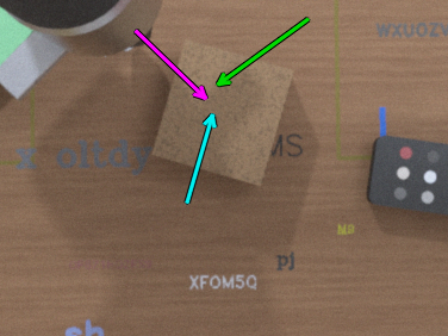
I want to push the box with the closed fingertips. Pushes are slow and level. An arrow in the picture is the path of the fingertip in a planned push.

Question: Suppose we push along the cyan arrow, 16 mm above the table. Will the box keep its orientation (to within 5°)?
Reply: No.
